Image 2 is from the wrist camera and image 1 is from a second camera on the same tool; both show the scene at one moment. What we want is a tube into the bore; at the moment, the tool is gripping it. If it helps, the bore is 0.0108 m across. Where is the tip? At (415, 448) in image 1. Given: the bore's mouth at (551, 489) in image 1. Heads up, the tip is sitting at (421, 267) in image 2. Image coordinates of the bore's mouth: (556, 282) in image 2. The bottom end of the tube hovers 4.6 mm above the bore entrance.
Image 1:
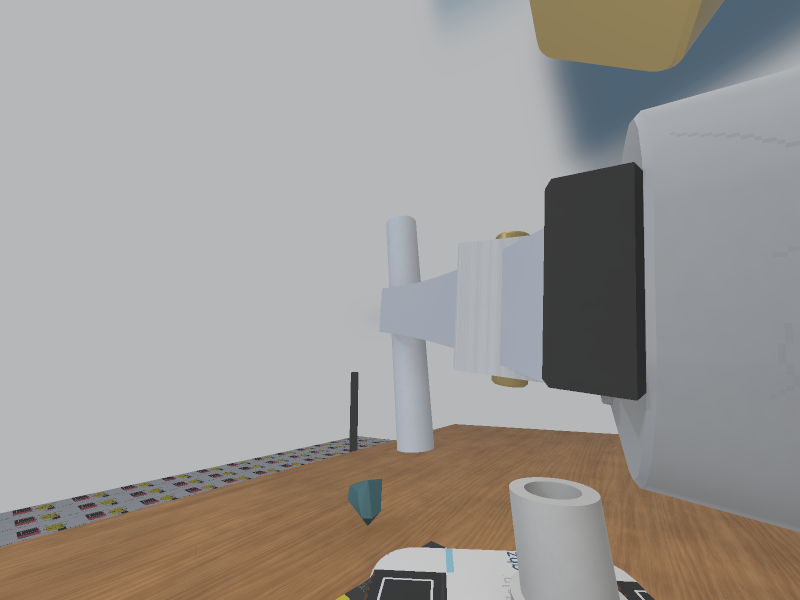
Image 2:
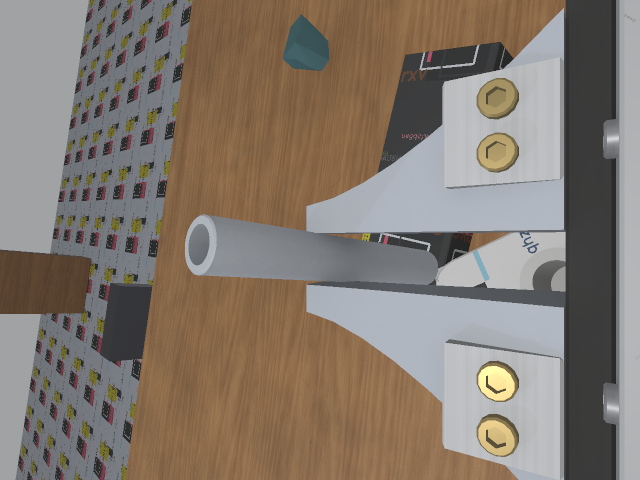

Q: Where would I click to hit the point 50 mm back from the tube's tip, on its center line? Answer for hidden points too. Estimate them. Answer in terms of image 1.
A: (404, 278)

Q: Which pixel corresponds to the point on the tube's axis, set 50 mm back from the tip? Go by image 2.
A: (291, 254)

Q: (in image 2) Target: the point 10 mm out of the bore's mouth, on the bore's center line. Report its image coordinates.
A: (544, 280)

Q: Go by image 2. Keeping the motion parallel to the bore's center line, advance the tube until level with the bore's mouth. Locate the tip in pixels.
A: (429, 269)

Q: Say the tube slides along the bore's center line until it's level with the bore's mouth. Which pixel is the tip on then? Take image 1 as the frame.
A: (416, 467)

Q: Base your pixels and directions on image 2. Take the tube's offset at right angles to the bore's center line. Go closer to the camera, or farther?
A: Closer.

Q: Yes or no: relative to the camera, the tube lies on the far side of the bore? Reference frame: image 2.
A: Yes

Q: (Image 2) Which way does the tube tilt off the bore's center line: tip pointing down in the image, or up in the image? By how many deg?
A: Up, 1°

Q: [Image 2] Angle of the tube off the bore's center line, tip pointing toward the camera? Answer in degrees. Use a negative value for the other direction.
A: 1

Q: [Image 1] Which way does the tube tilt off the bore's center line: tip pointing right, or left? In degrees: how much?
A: Right, 2°

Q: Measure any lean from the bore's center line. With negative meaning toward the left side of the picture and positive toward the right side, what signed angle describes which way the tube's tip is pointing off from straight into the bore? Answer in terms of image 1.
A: +2°

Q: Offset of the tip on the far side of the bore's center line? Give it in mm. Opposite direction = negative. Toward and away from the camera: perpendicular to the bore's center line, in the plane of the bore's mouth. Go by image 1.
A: 13.6

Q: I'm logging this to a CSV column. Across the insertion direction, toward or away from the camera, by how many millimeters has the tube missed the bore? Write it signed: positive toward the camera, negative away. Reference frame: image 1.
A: -13.6
